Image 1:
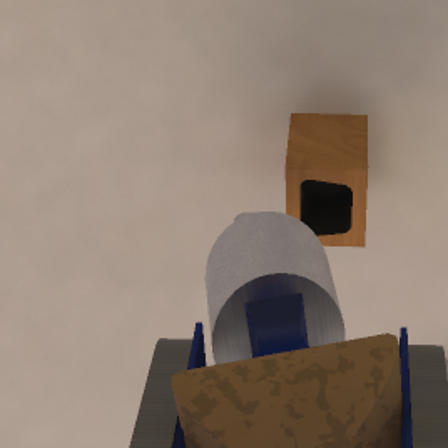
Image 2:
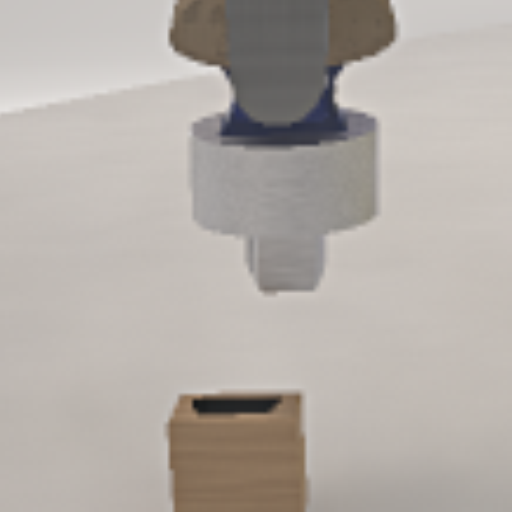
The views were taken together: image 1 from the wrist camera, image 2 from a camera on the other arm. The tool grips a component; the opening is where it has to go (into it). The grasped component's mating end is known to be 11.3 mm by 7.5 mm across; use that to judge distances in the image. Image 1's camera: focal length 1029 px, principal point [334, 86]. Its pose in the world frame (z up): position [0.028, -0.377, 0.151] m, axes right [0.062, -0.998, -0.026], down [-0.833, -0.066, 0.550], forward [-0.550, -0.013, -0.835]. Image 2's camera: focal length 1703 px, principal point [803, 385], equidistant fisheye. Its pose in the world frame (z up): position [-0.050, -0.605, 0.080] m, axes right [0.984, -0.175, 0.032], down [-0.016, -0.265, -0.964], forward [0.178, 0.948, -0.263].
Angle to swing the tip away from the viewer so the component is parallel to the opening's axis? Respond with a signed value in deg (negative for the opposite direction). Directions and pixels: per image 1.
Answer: -2

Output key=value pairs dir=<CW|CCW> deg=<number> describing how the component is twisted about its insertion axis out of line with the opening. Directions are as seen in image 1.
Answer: dir=CCW deg=5

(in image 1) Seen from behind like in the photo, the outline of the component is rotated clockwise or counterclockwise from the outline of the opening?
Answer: counterclockwise

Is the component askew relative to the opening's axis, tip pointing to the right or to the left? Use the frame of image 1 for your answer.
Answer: left

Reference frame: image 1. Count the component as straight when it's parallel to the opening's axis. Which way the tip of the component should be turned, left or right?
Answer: It should be turned to the right.

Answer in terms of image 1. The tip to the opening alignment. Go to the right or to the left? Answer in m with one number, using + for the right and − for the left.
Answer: 0.0104

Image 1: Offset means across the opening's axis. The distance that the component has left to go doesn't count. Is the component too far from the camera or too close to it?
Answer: Too close to the camera, by 6.5 mm.
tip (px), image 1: [259, 233]
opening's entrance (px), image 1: [326, 209]
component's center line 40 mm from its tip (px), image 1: [297, 443]
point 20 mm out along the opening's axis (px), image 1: [321, 292]
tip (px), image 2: [287, 282]
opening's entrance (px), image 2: [235, 405]
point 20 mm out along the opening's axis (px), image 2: [228, 262]
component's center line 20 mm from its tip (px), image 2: [284, 148]
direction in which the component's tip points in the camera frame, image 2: [-0.09, 0.89, 0.44]
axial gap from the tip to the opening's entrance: 0.0149 m
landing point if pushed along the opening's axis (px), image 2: [292, 384]
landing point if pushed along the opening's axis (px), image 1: [267, 174]

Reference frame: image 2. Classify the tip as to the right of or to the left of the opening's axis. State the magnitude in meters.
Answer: right, 0.0081 m

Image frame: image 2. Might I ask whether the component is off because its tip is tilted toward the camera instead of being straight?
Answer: No

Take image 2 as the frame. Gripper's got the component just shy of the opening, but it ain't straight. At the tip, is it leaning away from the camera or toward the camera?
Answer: Away
